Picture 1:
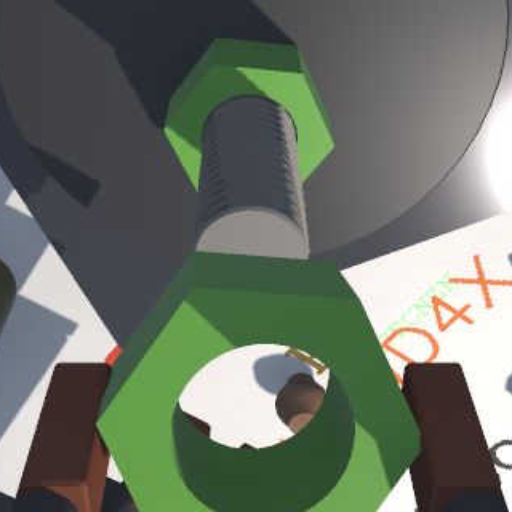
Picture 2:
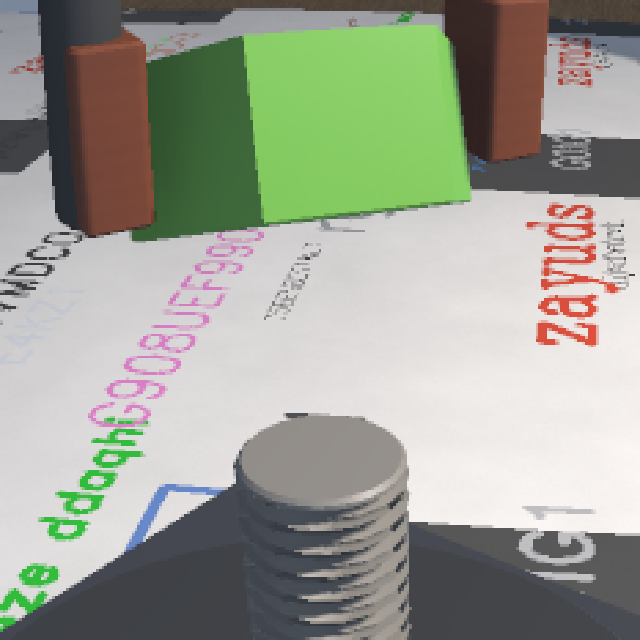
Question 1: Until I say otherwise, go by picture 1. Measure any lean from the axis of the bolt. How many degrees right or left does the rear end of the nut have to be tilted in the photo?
4° left.
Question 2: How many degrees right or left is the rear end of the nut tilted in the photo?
4° right.
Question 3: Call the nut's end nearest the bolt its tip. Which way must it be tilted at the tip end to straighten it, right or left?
right
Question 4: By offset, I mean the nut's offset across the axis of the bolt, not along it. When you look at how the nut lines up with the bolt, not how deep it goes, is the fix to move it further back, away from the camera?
Yes
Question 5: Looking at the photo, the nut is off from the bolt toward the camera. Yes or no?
Yes
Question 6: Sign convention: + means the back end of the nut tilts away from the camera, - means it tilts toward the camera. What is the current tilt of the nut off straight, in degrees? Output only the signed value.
-21
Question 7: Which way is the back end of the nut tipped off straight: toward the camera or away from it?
The back end is tipped toward the camera.
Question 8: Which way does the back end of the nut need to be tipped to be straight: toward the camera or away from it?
The back end needs to be tipped away from the camera.
